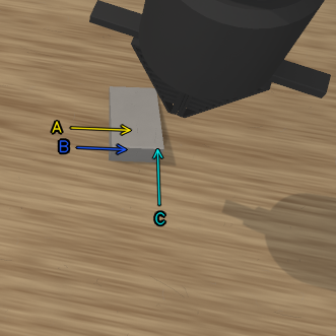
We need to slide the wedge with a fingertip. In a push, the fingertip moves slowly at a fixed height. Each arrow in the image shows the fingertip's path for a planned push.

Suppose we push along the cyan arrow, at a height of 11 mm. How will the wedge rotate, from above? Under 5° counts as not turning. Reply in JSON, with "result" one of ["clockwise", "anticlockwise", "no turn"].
{"result": "anticlockwise"}

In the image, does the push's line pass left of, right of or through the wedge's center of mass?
Right of it

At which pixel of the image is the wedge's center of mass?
(134, 129)

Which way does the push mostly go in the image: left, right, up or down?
up

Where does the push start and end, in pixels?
From (159, 204) to (157, 149)
